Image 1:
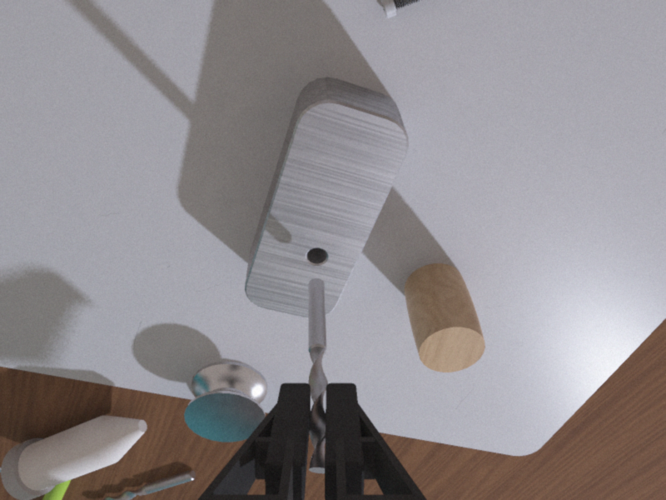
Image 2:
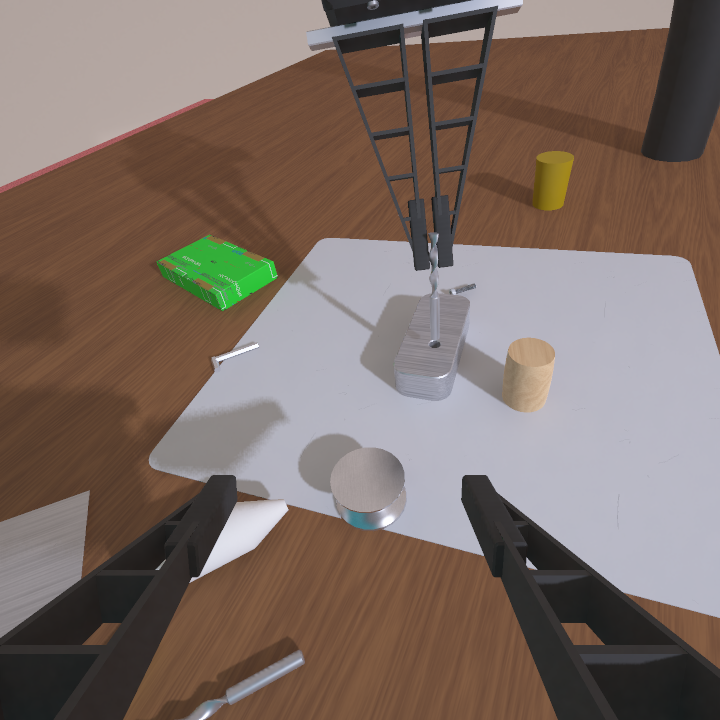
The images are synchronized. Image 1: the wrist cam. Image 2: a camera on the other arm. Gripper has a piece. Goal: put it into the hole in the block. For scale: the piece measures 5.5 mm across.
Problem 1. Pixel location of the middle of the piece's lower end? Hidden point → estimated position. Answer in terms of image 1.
(316, 283)

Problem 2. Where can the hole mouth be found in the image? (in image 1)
(316, 256)

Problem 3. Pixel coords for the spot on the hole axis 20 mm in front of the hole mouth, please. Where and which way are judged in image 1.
(317, 295)

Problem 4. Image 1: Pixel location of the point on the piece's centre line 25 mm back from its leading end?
(317, 337)

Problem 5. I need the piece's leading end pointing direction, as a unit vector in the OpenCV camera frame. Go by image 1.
[-0.03, -0.60, 0.80]

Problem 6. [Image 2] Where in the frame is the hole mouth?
(434, 343)

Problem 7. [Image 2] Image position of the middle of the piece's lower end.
(435, 338)

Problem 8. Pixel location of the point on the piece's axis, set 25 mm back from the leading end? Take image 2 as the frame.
(434, 304)

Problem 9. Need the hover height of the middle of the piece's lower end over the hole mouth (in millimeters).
8.6

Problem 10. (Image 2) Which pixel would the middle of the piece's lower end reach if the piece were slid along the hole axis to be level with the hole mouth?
(435, 348)

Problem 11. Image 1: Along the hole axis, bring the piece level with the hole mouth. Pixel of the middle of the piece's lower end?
(316, 267)

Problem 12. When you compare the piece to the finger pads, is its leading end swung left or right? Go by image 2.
left

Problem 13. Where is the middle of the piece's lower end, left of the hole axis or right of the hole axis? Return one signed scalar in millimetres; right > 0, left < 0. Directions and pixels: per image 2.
0.2

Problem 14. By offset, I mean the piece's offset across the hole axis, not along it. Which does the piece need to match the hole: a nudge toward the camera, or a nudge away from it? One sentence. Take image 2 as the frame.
It needs a nudge away from the camera.

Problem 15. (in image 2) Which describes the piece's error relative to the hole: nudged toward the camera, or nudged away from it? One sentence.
It's nudged toward the camera.
